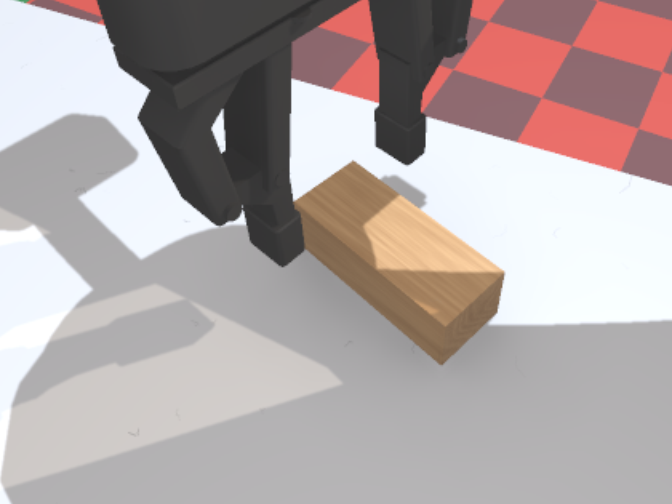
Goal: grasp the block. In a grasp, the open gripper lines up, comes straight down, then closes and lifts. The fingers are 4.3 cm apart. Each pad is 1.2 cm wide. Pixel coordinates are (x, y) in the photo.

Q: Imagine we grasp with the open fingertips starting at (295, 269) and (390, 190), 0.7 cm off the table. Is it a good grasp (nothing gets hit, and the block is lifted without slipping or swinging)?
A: Yes
